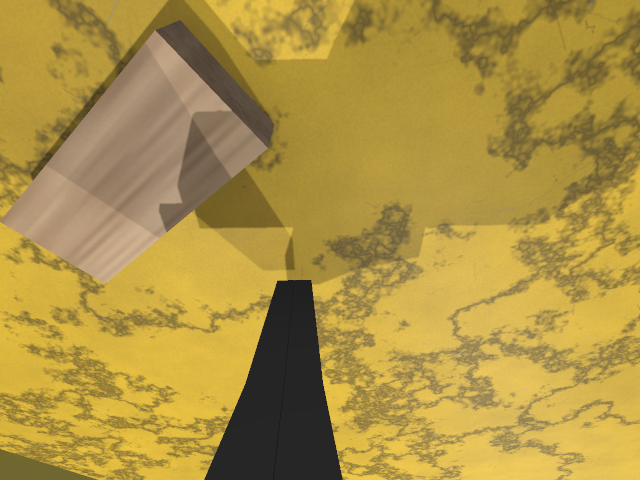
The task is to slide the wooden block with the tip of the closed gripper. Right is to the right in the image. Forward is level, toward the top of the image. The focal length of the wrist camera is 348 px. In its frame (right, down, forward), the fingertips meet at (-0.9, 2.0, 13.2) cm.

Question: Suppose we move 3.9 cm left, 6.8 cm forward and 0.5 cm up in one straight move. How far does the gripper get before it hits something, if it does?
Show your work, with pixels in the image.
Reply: Path of the gripper's tip: (295, 292) to (124, 116)
Height above the table: 0.8 cm to 1.3 cm
After 4.0 cm, a finger hits the wooden block at (193, 209).
Answer: About 4.0 cm
